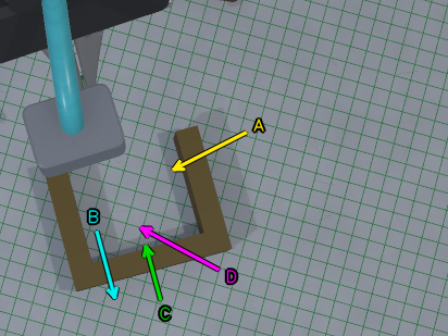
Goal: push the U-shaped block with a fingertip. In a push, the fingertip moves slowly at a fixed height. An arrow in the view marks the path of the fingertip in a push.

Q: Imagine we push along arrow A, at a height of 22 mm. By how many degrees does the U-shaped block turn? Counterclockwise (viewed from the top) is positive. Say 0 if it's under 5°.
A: 10

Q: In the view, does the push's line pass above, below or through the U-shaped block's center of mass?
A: Above it

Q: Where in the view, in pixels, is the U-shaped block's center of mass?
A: (140, 225)
